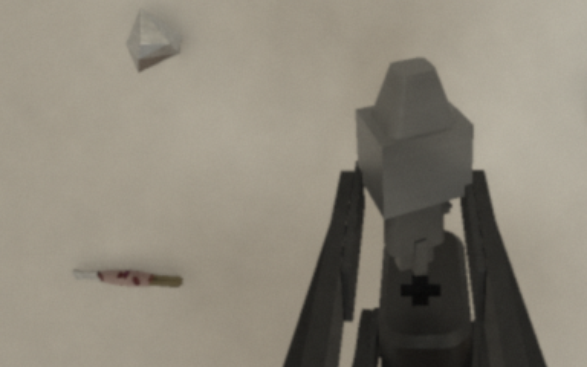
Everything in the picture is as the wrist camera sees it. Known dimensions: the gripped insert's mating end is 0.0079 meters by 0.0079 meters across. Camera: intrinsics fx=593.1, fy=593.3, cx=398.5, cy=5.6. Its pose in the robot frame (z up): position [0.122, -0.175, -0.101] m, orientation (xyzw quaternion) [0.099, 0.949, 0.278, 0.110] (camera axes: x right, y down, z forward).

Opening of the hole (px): (420, 289)
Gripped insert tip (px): (414, 262)
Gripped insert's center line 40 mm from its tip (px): (412, 102)
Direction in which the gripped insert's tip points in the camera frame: [0.02, 0.94, 0.34]
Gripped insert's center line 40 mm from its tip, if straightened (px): (407, 102)

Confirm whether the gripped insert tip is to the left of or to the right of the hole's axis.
Left

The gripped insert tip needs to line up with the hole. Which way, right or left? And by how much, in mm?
Right, 1.1 mm

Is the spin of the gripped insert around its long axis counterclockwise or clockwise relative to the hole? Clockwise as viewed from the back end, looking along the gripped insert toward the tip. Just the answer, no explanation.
Counterclockwise

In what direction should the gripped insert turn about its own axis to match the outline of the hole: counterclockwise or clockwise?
Clockwise

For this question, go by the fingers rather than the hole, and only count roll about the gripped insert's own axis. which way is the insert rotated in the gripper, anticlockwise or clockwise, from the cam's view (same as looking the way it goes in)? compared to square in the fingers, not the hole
anticlockwise

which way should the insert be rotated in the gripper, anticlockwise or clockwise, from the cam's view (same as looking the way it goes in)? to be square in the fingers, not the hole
clockwise

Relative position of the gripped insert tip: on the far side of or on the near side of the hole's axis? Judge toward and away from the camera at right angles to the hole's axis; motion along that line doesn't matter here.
Near side

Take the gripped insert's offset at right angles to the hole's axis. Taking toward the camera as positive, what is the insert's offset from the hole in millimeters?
1.3 mm

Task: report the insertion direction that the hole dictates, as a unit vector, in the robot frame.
[0.17, 0.96, 0.24]

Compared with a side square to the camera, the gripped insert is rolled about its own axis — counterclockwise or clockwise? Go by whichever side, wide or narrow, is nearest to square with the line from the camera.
Counterclockwise

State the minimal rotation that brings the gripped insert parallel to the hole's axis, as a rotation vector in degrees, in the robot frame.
[0, 0, 1]

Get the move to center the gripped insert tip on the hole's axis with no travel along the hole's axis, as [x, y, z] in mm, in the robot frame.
[-0.8, 0.5, -1.5]

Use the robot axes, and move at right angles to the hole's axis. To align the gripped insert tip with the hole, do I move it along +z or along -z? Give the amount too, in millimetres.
-z, 1.5 mm
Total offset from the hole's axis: 1.7 mm
